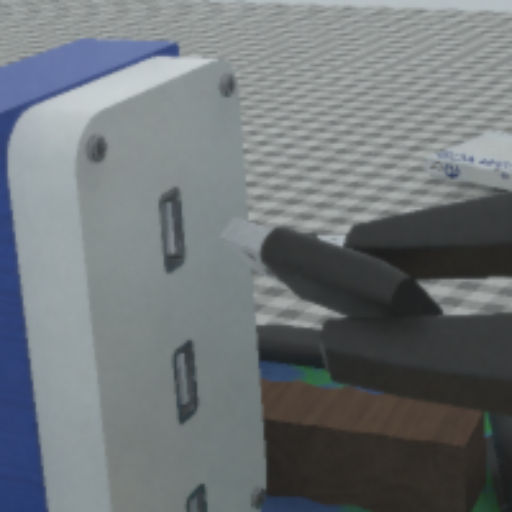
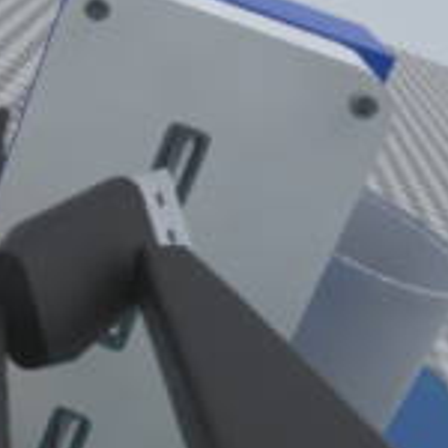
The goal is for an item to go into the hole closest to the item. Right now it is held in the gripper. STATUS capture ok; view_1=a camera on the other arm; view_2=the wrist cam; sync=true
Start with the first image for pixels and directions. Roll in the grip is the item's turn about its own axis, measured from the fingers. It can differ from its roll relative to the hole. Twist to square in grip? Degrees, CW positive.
+20°

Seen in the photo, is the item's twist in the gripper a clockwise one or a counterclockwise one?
It's a counterclockwise twist.

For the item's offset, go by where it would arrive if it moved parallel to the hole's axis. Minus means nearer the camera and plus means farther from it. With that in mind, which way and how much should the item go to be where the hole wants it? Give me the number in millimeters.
+1 mm

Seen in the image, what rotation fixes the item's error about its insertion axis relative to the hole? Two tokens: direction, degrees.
clockwise 42

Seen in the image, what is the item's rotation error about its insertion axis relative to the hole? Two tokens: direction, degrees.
anticlockwise 42

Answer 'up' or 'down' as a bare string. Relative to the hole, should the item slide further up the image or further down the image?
up

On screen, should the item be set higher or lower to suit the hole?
higher

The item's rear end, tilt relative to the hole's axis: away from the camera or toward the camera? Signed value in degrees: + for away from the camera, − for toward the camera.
-23

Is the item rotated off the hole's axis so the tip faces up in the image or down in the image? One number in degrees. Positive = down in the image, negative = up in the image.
-9

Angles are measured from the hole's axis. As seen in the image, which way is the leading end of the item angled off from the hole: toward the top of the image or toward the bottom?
top
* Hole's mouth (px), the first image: [172, 230]
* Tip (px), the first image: [246, 245]
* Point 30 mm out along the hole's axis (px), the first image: [326, 246]
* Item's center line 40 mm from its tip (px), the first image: [411, 306]
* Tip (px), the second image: [167, 210]
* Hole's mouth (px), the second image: [176, 166]
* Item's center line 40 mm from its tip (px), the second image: [22, 305]
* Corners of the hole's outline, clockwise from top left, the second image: [175, 127], [204, 139], [177, 204], [148, 192]
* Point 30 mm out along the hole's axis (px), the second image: [179, 259]
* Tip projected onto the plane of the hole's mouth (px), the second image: [166, 167]
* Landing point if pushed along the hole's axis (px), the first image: [168, 237]
